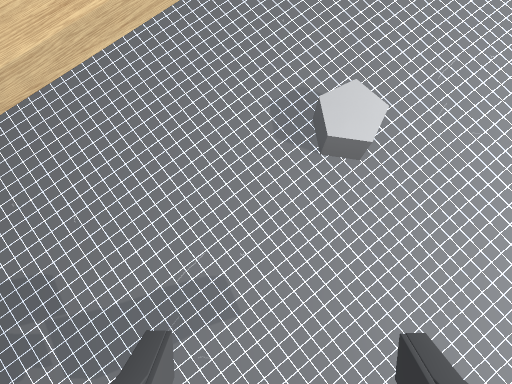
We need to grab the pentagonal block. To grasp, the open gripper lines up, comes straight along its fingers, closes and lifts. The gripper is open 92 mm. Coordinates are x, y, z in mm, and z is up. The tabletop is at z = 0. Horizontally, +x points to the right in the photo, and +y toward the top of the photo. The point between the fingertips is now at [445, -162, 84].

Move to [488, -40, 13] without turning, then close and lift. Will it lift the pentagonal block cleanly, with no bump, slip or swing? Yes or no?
Yes

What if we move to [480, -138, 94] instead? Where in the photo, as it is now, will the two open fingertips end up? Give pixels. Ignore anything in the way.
[257, 295] and [487, 297]

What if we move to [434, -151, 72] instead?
[155, 325] and [359, 327]

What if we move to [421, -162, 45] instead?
[142, 343] and [322, 345]

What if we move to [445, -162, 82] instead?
[174, 353] and [395, 355]

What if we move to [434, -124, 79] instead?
[155, 263] and [358, 265]

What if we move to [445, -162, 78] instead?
[177, 351] and [393, 354]

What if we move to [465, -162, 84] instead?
[222, 353] and [446, 356]

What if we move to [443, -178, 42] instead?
[186, 376] and [368, 378]
